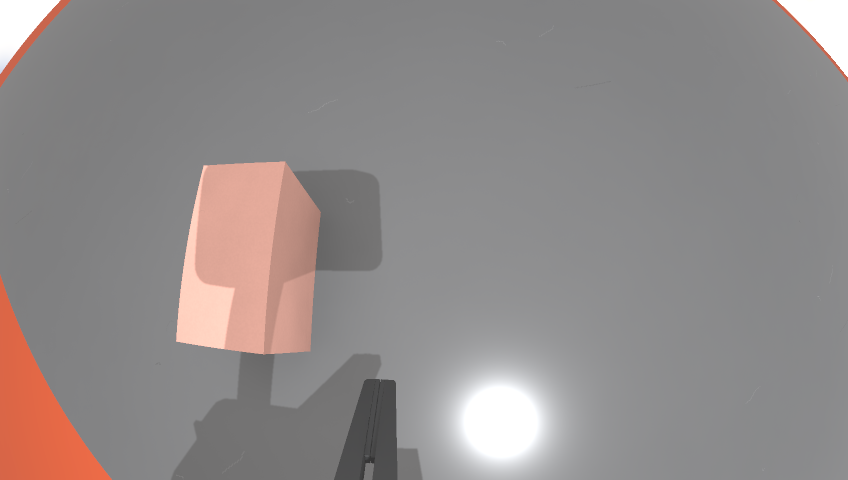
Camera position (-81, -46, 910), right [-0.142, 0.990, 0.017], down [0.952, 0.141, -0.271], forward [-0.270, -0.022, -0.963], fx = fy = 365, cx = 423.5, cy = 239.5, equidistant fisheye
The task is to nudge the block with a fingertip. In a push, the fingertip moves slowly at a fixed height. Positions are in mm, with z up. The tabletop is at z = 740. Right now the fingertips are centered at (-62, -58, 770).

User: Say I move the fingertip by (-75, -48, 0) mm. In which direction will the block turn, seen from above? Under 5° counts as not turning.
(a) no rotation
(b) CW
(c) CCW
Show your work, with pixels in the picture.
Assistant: The push goes from (380, 382) to (301, 183).
In the picture, it goes mostly up.
The center of mass is at (256, 266).
The push's line passes right of the center of mass.
Pushing up, right of the center of mass, turns it counterclockwise.
Answer: c

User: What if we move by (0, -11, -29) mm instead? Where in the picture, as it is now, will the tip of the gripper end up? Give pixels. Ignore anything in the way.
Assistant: (362, 371)

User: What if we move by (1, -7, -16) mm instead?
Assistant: (368, 377)

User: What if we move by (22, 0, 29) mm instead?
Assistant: (361, 460)

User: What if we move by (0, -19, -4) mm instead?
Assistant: (334, 372)

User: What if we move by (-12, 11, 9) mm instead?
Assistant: (414, 357)

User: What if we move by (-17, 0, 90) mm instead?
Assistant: (334, 334)
